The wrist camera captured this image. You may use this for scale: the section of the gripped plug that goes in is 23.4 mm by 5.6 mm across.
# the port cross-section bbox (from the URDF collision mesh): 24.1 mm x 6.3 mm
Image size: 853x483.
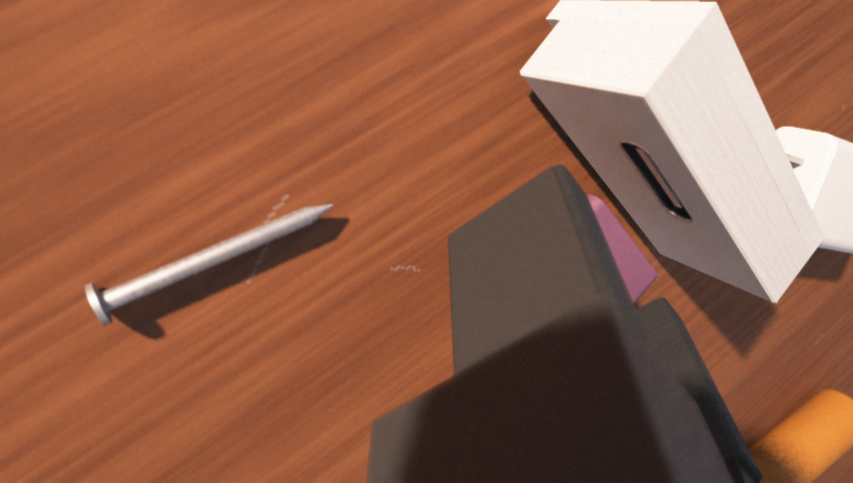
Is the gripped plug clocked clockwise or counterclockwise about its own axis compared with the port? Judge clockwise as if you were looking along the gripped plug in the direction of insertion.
counterclockwise

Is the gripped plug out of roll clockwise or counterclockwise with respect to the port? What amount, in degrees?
9.4 deg counterclockwise

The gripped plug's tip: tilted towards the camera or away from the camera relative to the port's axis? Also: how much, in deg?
3.9 deg away

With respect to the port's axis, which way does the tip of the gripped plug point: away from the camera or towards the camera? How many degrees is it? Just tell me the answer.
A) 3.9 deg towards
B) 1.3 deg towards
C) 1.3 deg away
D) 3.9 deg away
D

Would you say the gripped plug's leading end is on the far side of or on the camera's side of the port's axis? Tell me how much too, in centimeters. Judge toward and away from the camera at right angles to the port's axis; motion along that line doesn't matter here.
0.06 cm to the camera's side

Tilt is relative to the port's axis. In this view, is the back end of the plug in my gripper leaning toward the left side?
Yes

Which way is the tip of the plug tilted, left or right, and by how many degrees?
Right, 3.8 degrees

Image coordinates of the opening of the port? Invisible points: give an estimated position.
(657, 182)

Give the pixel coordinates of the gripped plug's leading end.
(622, 236)

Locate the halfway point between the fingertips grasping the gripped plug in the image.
(570, 281)

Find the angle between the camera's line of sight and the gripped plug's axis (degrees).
72.0

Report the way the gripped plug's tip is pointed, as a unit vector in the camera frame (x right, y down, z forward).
[0.68, -0.73, 0.11]

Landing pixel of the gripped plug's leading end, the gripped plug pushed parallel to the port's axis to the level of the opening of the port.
(661, 184)
